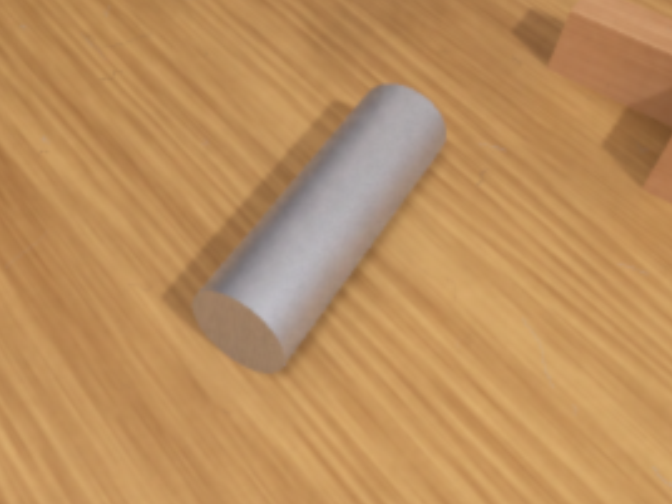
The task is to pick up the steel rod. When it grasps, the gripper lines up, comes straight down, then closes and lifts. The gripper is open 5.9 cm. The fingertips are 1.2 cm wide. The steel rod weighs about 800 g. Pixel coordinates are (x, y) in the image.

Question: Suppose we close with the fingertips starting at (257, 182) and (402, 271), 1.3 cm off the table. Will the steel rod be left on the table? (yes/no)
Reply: no
